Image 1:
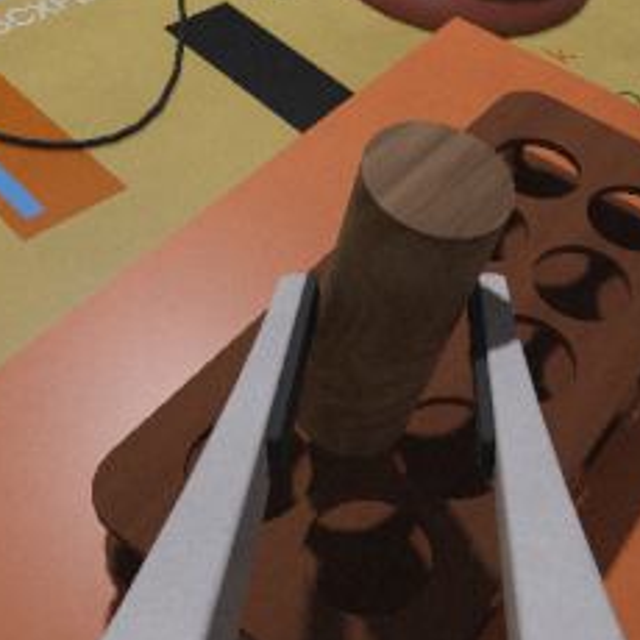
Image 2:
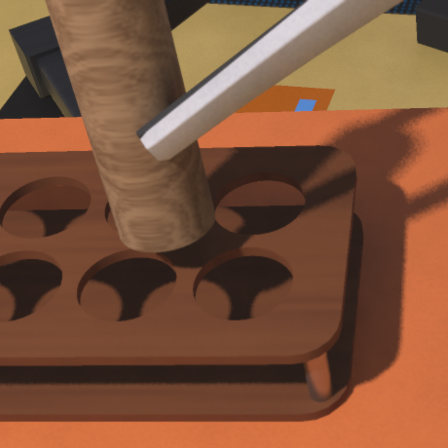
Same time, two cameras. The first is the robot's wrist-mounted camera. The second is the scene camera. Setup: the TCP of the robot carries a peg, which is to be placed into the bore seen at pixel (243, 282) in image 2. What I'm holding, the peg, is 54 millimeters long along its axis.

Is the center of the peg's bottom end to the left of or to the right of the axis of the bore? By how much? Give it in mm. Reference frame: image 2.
Left, 12 mm
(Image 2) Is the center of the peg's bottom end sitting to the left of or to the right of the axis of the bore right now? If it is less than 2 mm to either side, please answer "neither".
Left
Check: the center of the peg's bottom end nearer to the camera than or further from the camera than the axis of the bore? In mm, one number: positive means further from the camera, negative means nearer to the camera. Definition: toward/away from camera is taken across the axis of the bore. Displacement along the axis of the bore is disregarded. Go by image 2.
13
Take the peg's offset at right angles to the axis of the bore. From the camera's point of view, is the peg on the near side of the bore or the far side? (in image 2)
The far side.
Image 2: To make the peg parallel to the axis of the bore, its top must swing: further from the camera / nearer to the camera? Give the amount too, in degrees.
Nearer, 8°
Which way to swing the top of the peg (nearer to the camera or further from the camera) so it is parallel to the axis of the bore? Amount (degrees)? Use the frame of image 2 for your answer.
Nearer, 8°
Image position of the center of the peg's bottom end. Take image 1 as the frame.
[351, 402]
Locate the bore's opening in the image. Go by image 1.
[248, 467]
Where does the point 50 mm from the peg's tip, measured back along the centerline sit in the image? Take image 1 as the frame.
[431, 196]
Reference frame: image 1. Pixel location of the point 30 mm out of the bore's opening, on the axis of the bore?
[247, 355]
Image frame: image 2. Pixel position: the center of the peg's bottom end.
[167, 223]
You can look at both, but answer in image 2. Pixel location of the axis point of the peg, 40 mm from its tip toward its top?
[116, 40]
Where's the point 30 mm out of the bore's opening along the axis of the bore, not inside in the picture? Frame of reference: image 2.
[215, 168]
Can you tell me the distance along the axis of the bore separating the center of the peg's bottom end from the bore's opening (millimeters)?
9 mm
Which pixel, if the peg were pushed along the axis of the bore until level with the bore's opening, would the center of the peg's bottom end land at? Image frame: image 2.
[176, 253]
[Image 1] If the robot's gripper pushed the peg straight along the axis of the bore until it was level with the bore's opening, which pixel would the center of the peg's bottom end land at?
[348, 431]
